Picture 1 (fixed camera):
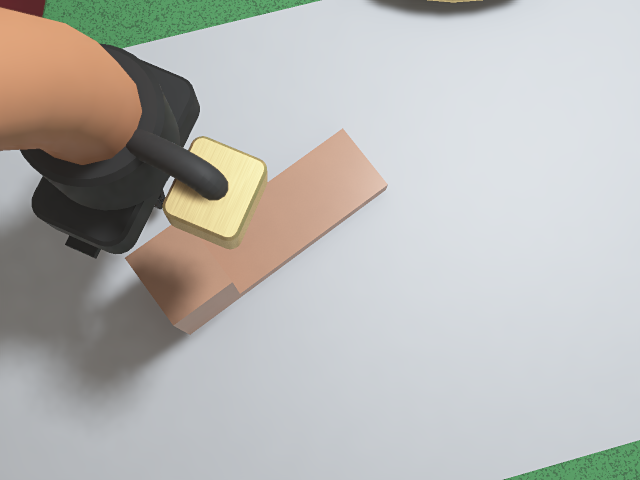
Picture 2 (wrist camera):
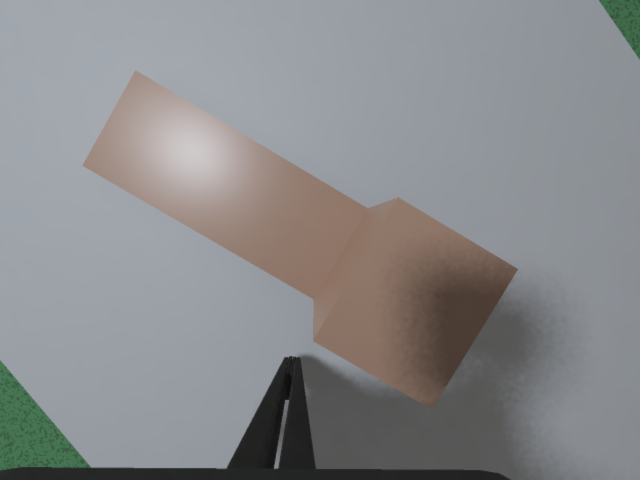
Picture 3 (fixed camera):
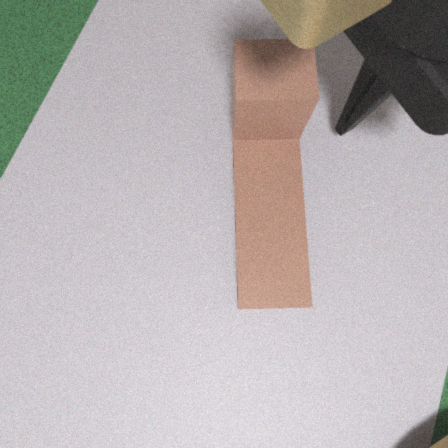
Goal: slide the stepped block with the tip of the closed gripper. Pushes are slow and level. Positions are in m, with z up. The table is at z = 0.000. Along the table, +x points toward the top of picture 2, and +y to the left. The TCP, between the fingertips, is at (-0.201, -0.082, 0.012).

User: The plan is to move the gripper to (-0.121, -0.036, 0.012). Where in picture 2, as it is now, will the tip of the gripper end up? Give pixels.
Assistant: (197, 205)

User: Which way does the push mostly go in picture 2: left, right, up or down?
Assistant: up

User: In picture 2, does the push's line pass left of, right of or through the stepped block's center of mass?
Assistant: Left of it

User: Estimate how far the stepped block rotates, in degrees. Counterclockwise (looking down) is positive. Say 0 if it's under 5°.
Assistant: -11
